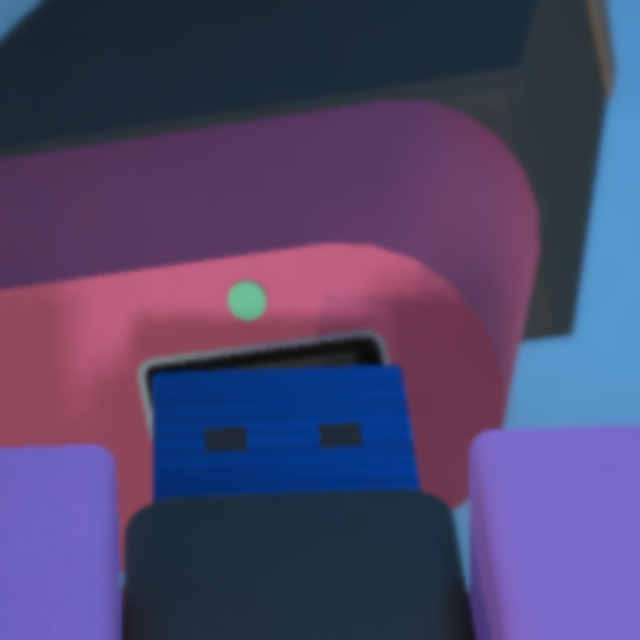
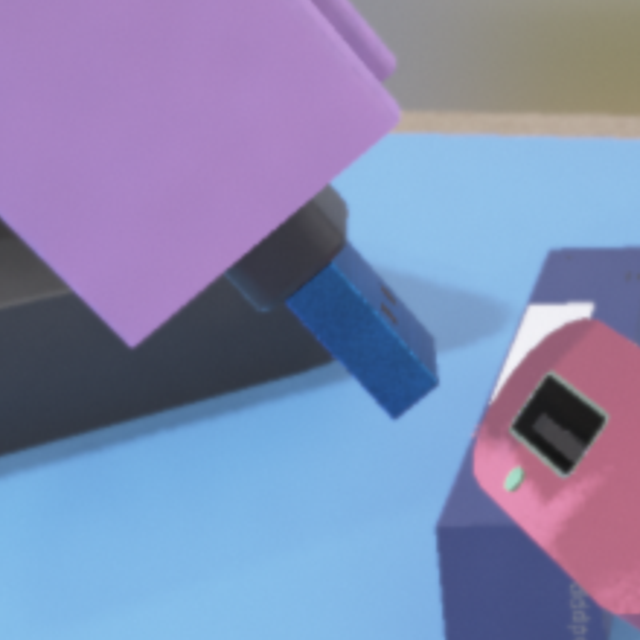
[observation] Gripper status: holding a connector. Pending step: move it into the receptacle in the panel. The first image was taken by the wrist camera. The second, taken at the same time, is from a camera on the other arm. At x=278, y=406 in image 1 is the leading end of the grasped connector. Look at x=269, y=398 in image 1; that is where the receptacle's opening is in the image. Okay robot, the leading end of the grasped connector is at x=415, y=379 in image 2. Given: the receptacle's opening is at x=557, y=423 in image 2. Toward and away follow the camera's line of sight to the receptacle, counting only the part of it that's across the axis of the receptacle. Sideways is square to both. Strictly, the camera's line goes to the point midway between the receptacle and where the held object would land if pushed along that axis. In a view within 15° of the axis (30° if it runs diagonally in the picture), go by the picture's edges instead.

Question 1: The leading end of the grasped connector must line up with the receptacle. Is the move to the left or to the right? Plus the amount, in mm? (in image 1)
left, 0.6 mm
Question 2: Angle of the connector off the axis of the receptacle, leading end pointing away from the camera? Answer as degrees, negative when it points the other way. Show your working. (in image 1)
Leading end at x=278, y=406
10 mm back along its center line: x=288, y=538
If it were straight, that would be at x=241, y=496
The difference has a component of 22.8 px further from the camera
At about 21.16 px/mm, that's 22.8 / 21.16 = 1.1 mm
Its back end leans asin(1.1 / 10) = 6° that way, so its leading end points nearer to the camera
Answer: -6
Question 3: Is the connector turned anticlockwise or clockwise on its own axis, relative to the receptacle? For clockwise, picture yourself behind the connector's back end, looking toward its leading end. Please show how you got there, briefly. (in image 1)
Across its leading end, its midline runs from x=154, y=411 to x=402, y=402
Matched to the receptacle, that would run from x=157, y=432 to x=400, y=380
So it's rolled about 11° clockwise
Answer: clockwise
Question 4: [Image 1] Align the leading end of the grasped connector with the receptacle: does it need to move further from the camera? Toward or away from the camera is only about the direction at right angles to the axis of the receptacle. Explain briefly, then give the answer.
Image 1: leading end at x=278, y=406, receptacle at x=269, y=398
Image 2: leading end at x=415, y=379, receptacle at x=557, y=423
Let g be the gap along the axis, d the offset away from image 1's camera, and s the offset to the right in image 1
s ≈ 0.6 mm
In image 1 it looks 0.2 mm out along the axis: 0.41 g + 0.91 d = 0.2
In image 2 it looks 10.7 mm out along the axis: 0.89 g - 0.26 d + 0.37 s = 10.7
Solving: g = 10.5 mm, d = -4.5 mm
Answer: yes
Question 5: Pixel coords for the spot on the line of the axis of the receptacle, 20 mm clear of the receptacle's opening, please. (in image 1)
x=194, y=574
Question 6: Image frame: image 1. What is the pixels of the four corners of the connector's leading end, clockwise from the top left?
x=152, y=370, x=402, y=361, x=403, y=442, x=155, y=451
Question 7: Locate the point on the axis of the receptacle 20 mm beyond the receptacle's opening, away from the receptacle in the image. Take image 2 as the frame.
x=350, y=281
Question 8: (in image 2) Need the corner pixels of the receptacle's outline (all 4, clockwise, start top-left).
x=548, y=373, x=608, y=419, x=567, y=477, x=510, y=427
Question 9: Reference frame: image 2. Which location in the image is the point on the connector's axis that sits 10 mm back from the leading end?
x=326, y=279
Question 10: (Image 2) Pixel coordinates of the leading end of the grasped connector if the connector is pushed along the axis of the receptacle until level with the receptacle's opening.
x=518, y=448
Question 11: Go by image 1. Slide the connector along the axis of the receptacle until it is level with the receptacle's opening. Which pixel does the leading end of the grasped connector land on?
x=311, y=327
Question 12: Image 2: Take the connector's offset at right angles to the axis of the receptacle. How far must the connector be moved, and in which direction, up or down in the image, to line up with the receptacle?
3.3 mm up
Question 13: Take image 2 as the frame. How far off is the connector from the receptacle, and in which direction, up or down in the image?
3.3 mm down
